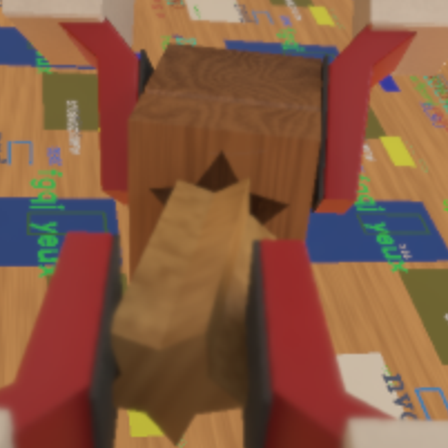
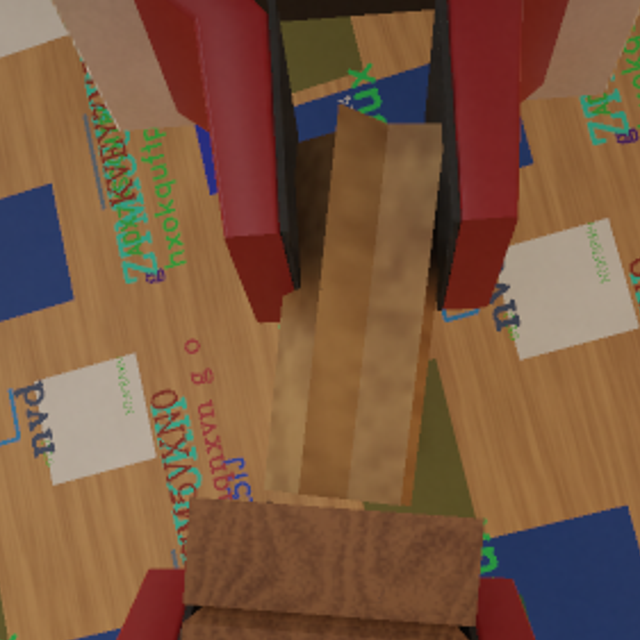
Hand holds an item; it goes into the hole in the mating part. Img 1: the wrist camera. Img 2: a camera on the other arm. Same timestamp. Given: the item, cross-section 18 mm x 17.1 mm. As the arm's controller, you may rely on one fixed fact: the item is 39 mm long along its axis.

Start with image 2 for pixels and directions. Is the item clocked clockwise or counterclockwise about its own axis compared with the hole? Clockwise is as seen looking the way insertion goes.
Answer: Clockwise
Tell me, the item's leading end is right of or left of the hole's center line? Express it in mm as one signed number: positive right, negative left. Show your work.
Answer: Tip at [341, 498], hole at [343, 512]
Gap along the axis ≈ 1.6 mm
Pushed straight in, it lands at [340, 512]
Its miss has a component of 3.2 px left
Scale that way ≈ 8.52 px/mm
Offset = 3.2 / 8.52 = 0.4 mm
Answer: -0.4
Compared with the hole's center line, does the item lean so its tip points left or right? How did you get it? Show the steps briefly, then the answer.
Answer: Tip at [341, 498]
30 mm back along its center line: [370, 233]
If it were straight, that would be at [360, 237]
The difference has a component of 9.7 px right
At about 8.79 px/mm, that's 9.7 / 8.79 = 1.1 mm
Its back end leans asin(1.1 / 30) = 2° that way, so its tip points left
Answer: Left
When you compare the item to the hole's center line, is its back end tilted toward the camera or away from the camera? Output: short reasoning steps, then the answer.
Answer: Tip at [341, 498]
30 mm back along its center line: [370, 233]
If it were straight, that would be at [360, 237]
The difference has a component of 5.5 px toward the camera
At about 3.4 px/mm, that's 5.5 / 3.4 = 1.6 mm
Its back end leans asin(1.6 / 30) = 3° that way, so its tip points away from the camera
Answer: Toward
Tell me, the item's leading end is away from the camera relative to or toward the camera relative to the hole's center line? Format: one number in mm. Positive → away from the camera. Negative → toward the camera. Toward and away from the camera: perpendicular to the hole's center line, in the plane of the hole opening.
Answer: +0.1
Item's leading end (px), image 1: [218, 222]
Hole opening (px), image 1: [217, 216]
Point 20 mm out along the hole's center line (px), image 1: [200, 291]
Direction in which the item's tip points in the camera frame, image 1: [0.15, -0.51, 0.85]
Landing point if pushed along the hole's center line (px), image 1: [219, 217]
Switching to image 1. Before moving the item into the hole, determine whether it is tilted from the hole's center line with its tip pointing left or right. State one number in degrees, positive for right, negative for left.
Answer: +3
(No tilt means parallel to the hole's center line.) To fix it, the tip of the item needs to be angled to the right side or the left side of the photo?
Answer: It needs to be angled to the left side.
